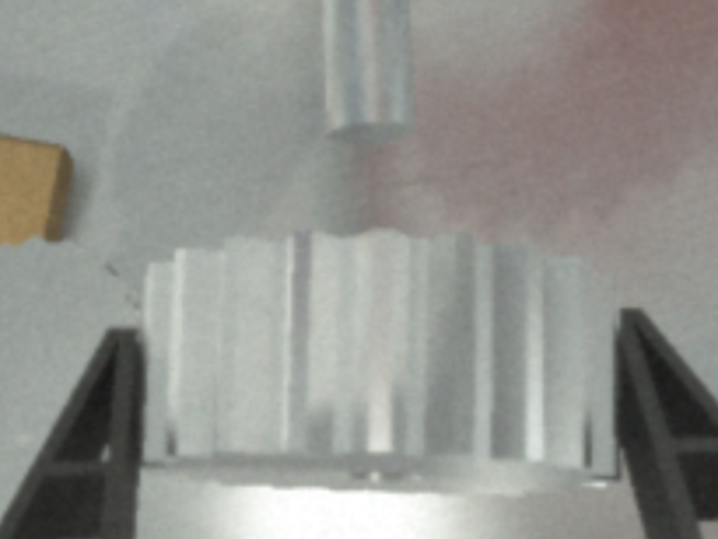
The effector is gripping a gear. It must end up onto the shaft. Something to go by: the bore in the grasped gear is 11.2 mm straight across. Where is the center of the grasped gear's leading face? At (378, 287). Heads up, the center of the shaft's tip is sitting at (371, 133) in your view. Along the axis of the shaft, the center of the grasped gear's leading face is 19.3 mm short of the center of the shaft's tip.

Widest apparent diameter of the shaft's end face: 88 px
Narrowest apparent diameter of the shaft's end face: 22 px
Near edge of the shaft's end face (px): (371, 122)
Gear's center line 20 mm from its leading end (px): (375, 451)
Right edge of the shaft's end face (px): (415, 130)
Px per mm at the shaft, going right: 8.1
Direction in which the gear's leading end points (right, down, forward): [0.03, -0.99, 0.16]
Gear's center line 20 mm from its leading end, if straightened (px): (386, 451)
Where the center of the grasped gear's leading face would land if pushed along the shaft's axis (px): (371, 133)

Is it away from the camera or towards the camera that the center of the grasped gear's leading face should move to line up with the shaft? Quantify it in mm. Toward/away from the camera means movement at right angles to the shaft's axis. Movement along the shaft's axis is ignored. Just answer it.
Away, 0.1 mm

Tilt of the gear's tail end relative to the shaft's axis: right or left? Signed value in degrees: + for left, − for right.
4

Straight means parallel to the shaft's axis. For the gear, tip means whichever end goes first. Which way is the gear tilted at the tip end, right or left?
Right

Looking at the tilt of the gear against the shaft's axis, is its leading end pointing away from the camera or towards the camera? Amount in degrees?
Away, 4 degrees

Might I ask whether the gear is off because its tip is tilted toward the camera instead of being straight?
No
